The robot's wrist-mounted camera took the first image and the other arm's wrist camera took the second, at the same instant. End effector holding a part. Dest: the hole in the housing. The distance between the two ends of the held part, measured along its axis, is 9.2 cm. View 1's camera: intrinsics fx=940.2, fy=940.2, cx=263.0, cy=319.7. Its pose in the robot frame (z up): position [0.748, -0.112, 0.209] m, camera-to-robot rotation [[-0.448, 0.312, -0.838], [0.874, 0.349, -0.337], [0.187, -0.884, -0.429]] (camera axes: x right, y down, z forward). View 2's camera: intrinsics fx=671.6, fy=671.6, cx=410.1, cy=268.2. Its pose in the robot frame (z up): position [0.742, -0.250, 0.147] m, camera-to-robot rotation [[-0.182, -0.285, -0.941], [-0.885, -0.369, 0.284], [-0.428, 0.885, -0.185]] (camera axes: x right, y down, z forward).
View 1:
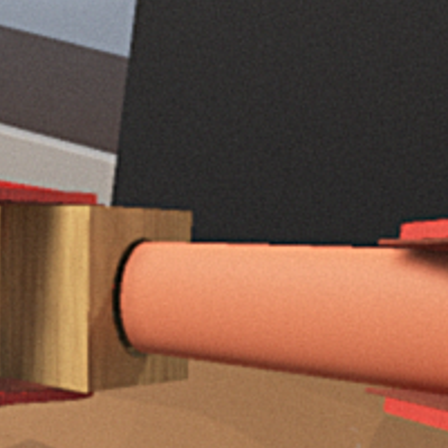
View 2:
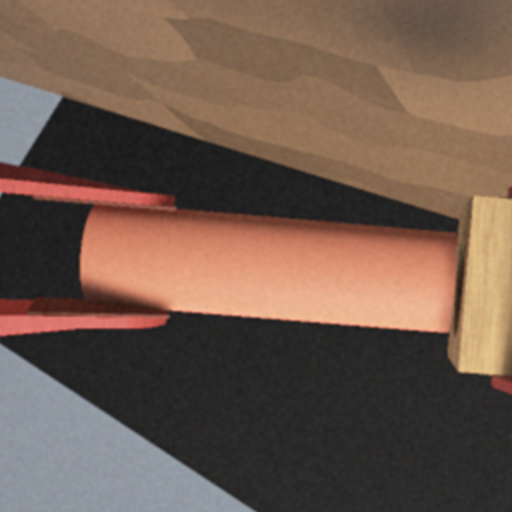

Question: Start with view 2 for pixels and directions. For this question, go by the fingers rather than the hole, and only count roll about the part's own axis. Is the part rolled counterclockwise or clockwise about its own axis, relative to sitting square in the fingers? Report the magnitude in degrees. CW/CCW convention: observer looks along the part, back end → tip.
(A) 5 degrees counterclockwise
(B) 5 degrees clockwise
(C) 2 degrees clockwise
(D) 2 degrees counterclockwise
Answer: A
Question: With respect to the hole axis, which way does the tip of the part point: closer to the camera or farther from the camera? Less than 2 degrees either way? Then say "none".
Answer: none
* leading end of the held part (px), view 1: [147, 298]
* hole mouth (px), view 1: [141, 298]
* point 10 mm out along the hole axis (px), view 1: [170, 300]
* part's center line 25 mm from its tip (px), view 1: [224, 304]
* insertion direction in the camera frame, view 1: [-0.76, -0.07, 0.65]
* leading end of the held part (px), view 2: [452, 282]
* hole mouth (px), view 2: [459, 282]
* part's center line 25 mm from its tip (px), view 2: [356, 274]
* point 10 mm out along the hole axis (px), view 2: [421, 279]
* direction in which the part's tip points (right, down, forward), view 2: [1.00, 0.08, 0.03]
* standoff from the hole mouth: 1.9 mm
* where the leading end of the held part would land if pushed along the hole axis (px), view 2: [459, 283]
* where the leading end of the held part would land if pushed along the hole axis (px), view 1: [141, 297]
